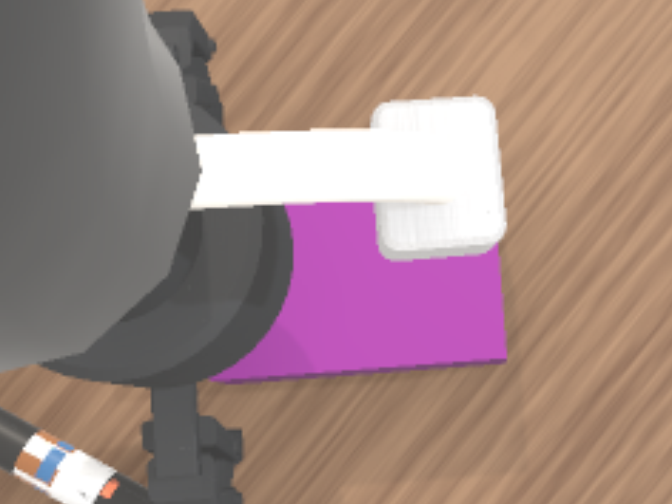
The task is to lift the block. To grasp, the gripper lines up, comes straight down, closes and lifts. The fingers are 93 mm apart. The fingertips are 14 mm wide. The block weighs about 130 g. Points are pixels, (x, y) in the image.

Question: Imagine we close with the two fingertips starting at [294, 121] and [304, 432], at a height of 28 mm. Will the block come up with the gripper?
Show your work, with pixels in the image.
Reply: Way in: clear.
The fingers overlap it by 4 mm from their tips.
Width at the pads: 53 mm
Once gripped, the pads press on it head-on.
Weight: about 130 g
Center of mass: [358, 284], 16 mm horizontally from the middle of where it's gripped
The pads can hold that.
Answer: Yes.
